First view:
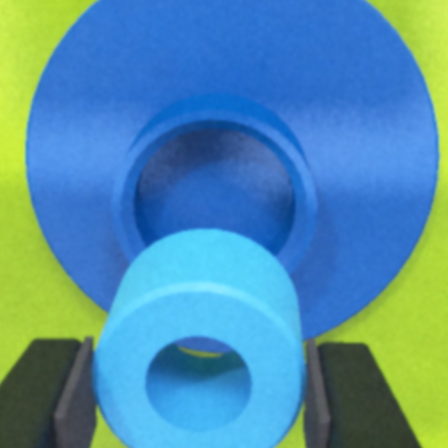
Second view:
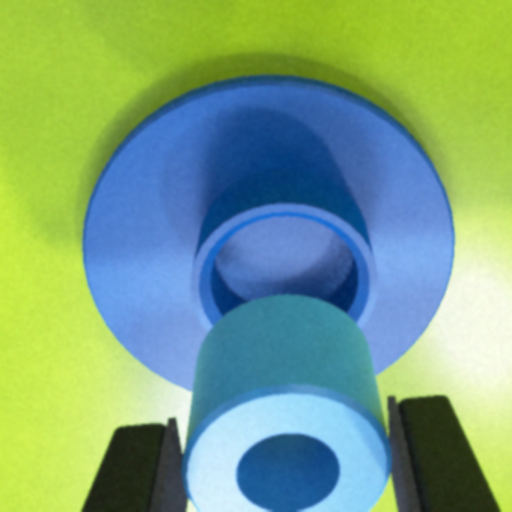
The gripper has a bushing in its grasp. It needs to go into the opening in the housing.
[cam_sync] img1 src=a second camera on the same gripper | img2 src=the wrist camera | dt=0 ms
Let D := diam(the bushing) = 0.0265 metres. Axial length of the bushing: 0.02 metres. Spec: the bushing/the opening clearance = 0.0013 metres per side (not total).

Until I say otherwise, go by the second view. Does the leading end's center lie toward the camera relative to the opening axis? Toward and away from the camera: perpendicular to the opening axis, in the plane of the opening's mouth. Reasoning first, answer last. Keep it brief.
The second view: leading end at [284, 369], opening at [285, 288]
The first view: leading end at [206, 315], opening at [214, 211]
Let g be the gap along the axis, d the offset away from the second view's camera, and s the offset to the right in the second view
s ≈ -0.3 mm
In the second view it looks 12.0 mm out along the axis: 0.54 g + 0.84 d = 12.0
In the first view it looks 15.1 mm out along the axis: 0.31 g - 0.95 d + 0.02 s = 15.1
Solving: g = 31.1 mm, d = -5.7 mm
Answer: yes
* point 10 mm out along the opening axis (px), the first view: [212, 230]
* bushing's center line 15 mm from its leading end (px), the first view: [200, 365]
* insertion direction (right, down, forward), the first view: [0.01, -0.31, 0.95]
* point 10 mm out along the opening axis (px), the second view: [285, 318]
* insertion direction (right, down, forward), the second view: [-0.07, -0.37, 0.93]
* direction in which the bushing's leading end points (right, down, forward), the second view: [-0.08, -0.37, 0.93]
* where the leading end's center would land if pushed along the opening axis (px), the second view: [283, 262]
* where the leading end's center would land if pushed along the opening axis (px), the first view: [213, 242]
